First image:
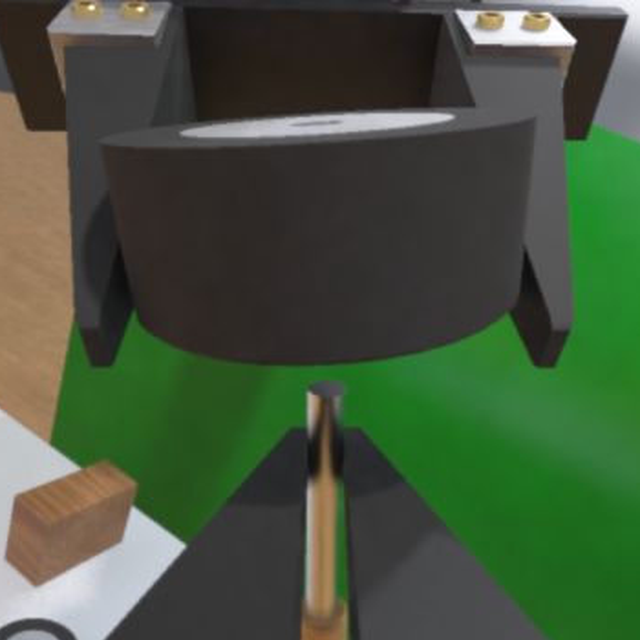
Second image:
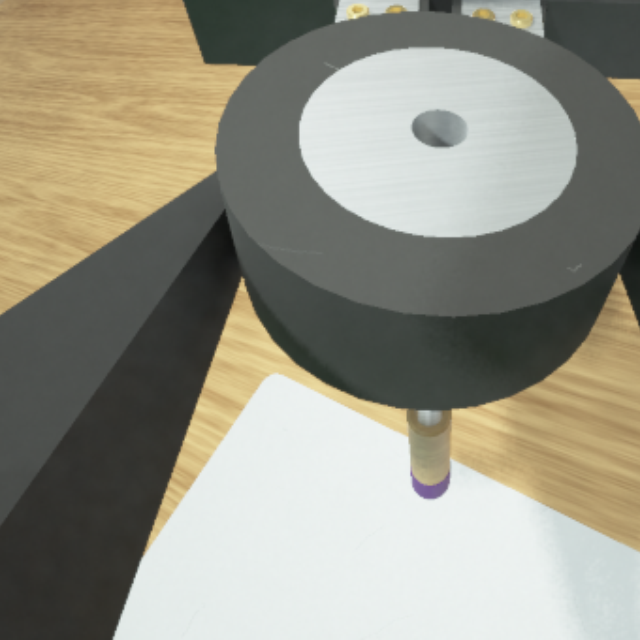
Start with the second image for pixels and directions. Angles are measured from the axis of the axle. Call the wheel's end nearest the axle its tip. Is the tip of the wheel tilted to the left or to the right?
The tip is tilted to the left.
